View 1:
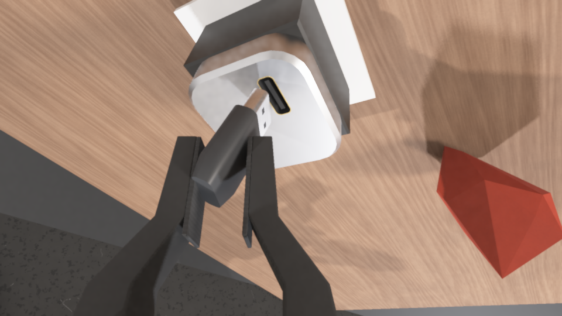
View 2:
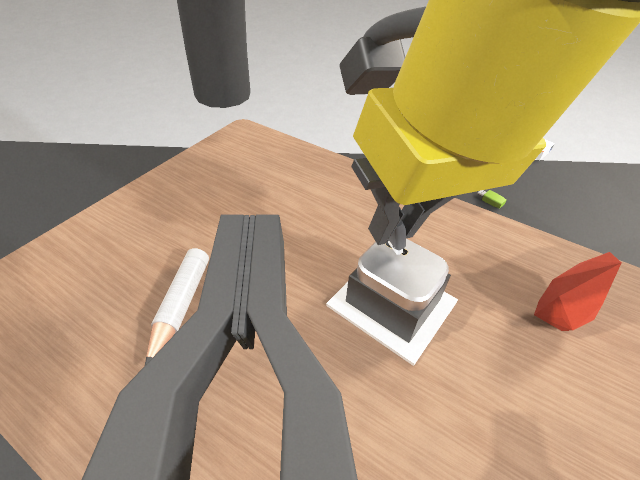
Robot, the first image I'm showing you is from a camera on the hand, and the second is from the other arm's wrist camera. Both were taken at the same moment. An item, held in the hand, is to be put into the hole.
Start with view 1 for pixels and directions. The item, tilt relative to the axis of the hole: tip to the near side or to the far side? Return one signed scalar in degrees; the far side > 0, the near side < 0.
-10.0
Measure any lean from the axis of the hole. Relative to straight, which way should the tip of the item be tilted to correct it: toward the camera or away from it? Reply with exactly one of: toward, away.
away
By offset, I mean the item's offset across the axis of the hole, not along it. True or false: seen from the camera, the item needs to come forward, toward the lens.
True
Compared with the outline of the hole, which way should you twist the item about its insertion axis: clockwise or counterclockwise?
Twist it counterclockwise.
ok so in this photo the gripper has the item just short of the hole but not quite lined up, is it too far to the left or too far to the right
too far to the left
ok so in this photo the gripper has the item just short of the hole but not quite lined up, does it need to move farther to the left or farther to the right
farther to the right
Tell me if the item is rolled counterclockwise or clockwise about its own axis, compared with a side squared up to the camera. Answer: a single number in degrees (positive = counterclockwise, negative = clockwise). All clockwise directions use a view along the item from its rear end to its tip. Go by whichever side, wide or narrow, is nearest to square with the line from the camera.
26.0
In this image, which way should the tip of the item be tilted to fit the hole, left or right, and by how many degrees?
Left, 15.6 degrees
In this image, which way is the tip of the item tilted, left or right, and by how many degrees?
Right, 15.6 degrees
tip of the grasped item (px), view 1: x=263, y=106
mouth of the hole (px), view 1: x=274, y=96
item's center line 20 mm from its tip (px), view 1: x=234, y=150
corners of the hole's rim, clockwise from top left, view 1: x=256, y=80, x=270, y=75, x=292, y=111, x=278, y=115
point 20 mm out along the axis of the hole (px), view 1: x=265, y=138
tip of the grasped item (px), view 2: x=394, y=245
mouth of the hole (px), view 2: x=396, y=247
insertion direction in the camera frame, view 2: [-0.03, 0.71, 0.71]
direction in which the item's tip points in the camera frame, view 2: [0.20, 0.52, 0.83]
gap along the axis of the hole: 4.8 mm
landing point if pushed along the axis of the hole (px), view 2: x=393, y=249
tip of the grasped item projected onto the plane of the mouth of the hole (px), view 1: x=265, y=97
